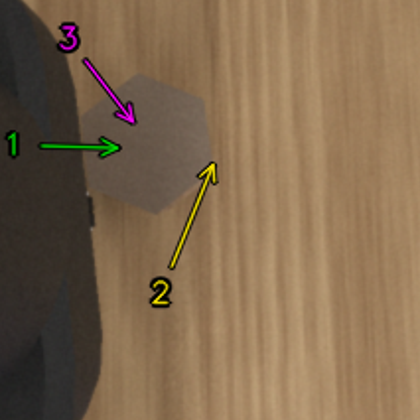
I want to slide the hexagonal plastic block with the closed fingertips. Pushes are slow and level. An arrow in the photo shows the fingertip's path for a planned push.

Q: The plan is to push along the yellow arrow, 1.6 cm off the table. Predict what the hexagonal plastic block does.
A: It slides, and turns counterclockwise by about 25° (seen from above).
